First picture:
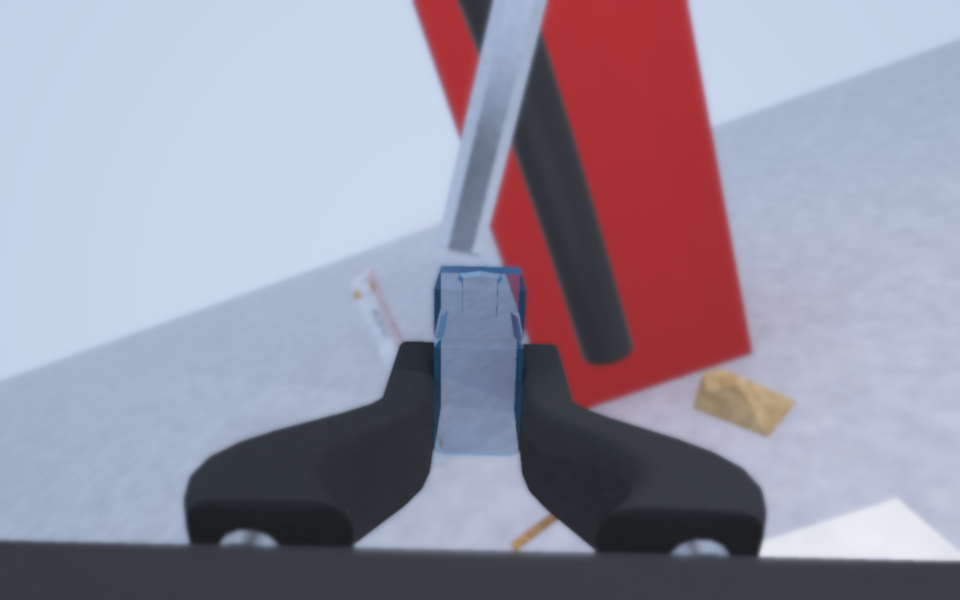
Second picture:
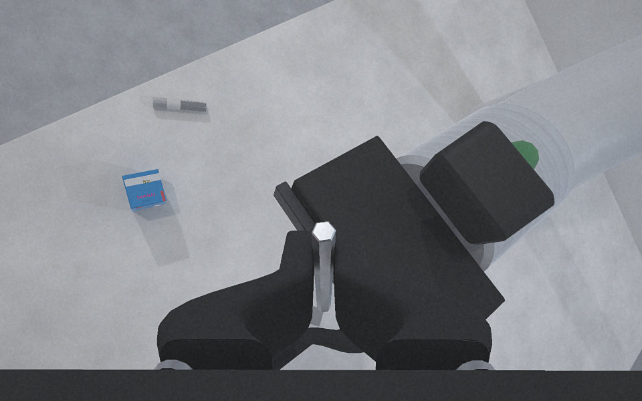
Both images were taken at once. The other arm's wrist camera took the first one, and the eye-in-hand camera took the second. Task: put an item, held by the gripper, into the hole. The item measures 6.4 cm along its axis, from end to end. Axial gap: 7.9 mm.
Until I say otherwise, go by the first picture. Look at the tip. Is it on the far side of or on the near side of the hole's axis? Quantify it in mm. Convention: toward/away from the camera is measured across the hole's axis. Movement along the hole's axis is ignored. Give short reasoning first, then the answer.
Tip at (458, 251), hole at (480, 277)
Gap along the axis ≈ 7.9 mm
Pushed straight in, it lands at (458, 323)
Its miss has a component of 46.4 px to the near side
Scale that way ≈ 2.36 px/mm
Offset = 46.4 / 2.36 = 19.7 mm
Final answer: Near side, 19.7 mm
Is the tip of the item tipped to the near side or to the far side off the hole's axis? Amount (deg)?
Near side, 4°
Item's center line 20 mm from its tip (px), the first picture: (508, 48)
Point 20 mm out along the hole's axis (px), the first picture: (483, 128)
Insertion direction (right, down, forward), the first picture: [-0.02, 0.95, 0.30]
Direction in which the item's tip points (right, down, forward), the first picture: [-0.24, 0.95, 0.21]
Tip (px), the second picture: (323, 306)
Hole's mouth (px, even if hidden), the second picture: (270, 335)
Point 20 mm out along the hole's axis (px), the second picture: (274, 334)
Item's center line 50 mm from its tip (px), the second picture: (323, 255)
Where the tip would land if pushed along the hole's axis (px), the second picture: (319, 307)
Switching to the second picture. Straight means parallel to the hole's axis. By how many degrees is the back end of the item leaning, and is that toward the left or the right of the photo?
11°, toward the left.
